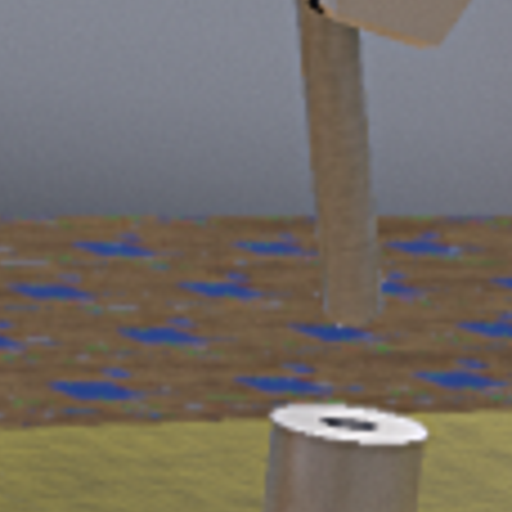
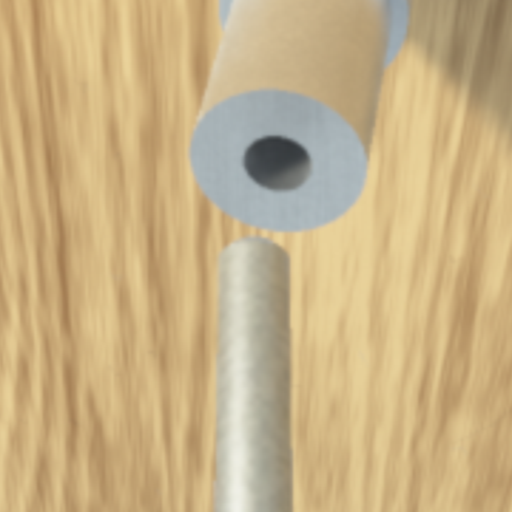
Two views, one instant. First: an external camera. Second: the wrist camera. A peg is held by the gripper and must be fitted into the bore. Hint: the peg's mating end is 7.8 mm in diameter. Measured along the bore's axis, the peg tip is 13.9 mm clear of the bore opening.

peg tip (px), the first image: (355, 319)
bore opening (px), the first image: (349, 423)
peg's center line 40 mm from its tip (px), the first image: (329, 36)
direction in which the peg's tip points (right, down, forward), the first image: [0.07, 0.82, 0.57]
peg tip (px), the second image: (253, 247)
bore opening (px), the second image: (277, 164)
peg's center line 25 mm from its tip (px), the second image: (254, 463)
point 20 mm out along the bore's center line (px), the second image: (250, 282)
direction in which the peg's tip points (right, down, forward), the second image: [0.00, -0.92, 0.40]
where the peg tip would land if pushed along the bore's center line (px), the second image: (272, 167)
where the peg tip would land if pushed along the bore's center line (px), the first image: (343, 422)

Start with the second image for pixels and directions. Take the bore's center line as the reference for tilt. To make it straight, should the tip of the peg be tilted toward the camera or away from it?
The tip should be tilted 17.1° away from the camera.

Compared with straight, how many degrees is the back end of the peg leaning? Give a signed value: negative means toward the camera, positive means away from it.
+17.1°

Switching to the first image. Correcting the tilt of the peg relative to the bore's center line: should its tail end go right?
yes

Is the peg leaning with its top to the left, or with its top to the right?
Top to the left
